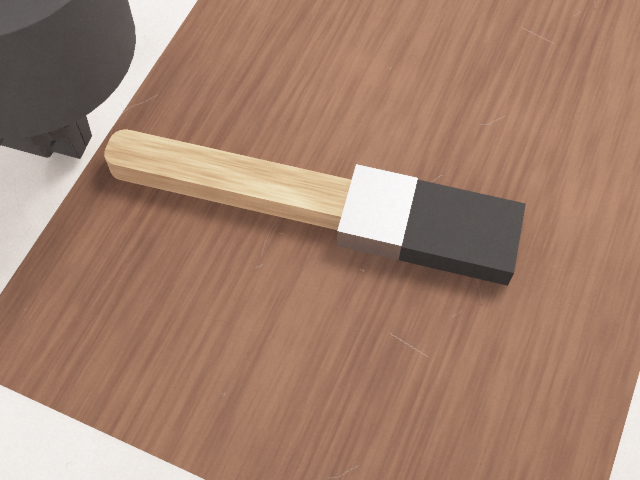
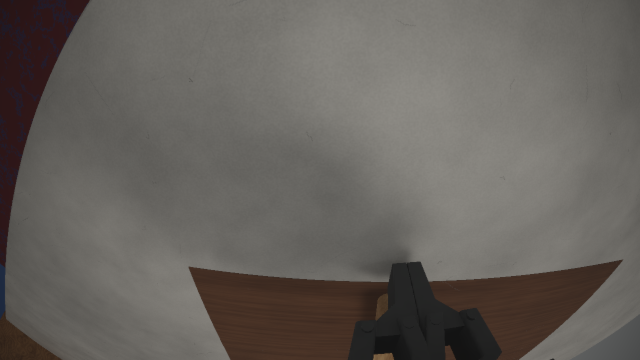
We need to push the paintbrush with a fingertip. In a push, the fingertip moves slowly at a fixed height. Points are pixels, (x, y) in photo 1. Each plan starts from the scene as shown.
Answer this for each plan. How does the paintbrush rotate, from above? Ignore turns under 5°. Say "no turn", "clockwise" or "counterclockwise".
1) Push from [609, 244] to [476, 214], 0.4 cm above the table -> no turn
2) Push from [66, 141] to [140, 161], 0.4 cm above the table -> no turn
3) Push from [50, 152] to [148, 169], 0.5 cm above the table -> no turn
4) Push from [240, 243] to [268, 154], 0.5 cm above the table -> clockwise
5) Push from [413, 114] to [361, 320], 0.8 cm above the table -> clockwise
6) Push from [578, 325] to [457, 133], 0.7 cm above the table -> counterclockwise
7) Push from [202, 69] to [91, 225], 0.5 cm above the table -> counterclockwise
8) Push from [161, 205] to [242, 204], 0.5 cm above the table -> no turn
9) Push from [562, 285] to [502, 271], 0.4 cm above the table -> no turn
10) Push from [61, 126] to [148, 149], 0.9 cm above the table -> no turn
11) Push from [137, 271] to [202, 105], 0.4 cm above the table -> clockwise
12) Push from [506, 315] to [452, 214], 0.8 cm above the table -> counterclockwise
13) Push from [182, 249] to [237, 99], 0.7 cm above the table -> clockwise
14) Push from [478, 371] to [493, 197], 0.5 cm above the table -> counterclockwise
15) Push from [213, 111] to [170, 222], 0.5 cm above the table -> counterclockwise
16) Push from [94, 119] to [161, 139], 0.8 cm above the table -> no turn
